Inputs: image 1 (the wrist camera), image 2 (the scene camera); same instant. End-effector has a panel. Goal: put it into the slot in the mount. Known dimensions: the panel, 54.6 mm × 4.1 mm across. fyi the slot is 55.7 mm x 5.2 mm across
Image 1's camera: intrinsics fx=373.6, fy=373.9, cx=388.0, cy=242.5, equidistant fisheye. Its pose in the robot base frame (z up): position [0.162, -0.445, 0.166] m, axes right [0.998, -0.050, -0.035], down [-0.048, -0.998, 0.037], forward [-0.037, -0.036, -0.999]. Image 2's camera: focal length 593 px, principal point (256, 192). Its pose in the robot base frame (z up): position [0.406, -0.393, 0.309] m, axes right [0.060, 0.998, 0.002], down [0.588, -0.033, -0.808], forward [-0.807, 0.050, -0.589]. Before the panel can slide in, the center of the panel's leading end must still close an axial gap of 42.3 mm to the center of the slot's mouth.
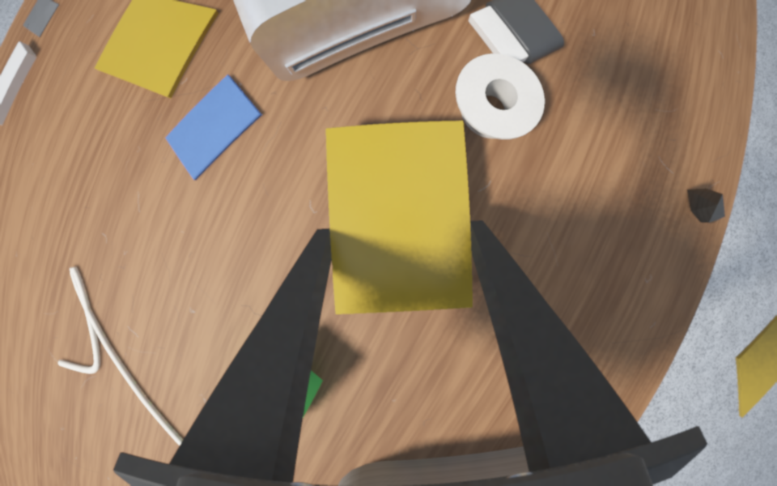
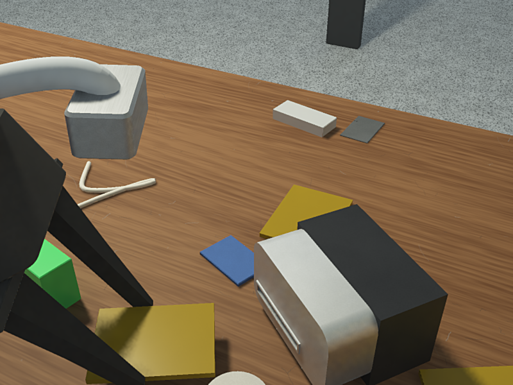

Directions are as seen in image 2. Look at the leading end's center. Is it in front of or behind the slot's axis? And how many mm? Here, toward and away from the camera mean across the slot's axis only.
0.2 mm behind

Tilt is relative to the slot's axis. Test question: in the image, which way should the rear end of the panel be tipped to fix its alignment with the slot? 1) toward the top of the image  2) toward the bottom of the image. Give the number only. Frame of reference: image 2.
2

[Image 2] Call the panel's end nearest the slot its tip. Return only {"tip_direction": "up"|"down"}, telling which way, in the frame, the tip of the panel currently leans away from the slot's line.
{"tip_direction": "down"}

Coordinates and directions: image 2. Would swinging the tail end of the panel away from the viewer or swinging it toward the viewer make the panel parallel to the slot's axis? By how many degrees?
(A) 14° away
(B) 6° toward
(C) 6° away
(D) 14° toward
D

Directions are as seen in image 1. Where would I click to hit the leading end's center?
(394, 124)

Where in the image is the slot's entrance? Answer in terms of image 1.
(352, 41)

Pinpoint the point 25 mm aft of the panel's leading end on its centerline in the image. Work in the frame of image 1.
(397, 186)

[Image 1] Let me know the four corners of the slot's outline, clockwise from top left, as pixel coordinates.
(291, 66), (411, 14), (411, 21), (295, 71)

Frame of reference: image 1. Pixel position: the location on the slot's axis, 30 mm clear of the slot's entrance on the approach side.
(381, 98)

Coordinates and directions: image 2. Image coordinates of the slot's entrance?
(275, 315)

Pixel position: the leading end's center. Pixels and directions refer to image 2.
(214, 337)

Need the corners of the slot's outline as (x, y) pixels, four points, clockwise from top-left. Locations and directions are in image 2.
(257, 284), (296, 344), (296, 349), (257, 290)

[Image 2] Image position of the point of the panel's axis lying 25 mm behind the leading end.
(174, 340)

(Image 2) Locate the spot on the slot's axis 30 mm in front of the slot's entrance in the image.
(233, 331)

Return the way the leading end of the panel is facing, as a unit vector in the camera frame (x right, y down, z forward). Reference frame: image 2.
[1.00, -0.04, 0.05]

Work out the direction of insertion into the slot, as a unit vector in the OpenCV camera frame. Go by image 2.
[0.90, -0.25, 0.35]

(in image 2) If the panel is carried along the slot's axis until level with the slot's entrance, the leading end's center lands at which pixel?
(275, 315)

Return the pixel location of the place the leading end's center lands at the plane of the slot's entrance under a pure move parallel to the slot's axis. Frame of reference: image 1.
(352, 41)
